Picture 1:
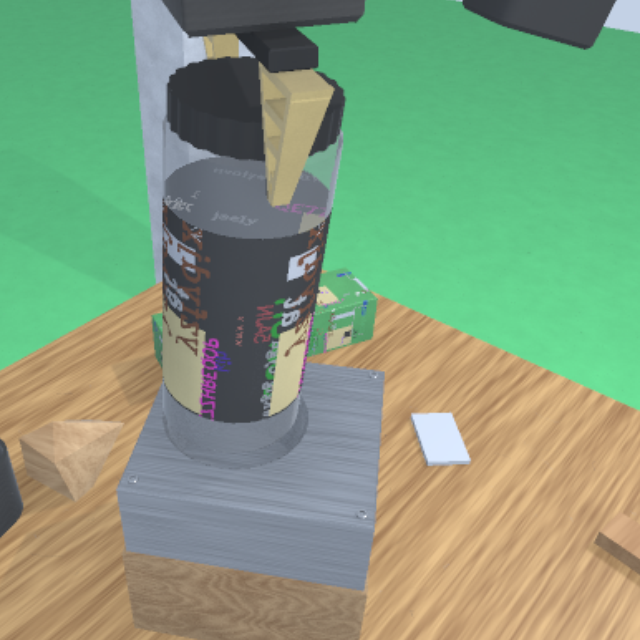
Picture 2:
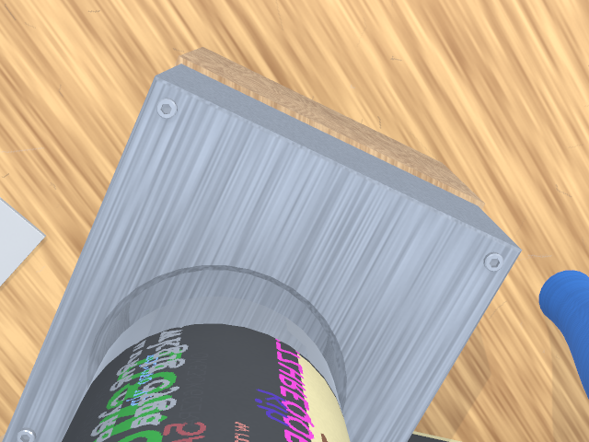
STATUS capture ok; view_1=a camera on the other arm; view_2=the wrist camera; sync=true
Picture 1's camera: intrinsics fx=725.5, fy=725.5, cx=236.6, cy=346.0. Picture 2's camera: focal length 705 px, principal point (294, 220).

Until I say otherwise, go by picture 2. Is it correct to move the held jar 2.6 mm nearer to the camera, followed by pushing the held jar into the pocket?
No. Tilt the held jar's tail end 2° to the left and 4° further from the camera, pivoting on its leading end. Then make that move, and push it straight in.

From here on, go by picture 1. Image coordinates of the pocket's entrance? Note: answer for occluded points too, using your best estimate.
(235, 414)

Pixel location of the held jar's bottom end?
(230, 404)

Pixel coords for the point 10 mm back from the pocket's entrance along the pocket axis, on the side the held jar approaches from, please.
(235, 398)

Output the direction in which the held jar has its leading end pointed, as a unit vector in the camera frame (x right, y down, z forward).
[-0.07, 0.76, 0.64]

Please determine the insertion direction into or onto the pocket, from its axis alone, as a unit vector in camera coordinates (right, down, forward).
[0.01, 0.79, 0.62]

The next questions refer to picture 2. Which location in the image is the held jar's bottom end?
(215, 409)

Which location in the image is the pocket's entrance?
(217, 387)

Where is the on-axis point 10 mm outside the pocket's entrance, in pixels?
(213, 407)

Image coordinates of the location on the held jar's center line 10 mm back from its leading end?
(213, 429)

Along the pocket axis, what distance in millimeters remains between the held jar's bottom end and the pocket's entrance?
6.6 mm

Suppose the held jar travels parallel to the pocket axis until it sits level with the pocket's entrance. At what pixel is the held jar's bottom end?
(217, 396)

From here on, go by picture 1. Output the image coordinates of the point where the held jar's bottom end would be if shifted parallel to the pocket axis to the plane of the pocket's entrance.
(230, 415)

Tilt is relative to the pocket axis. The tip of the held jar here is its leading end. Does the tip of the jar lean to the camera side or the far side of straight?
It leans to the far side, by 2°.

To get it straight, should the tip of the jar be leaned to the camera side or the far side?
Lean it 2° to the camera side.
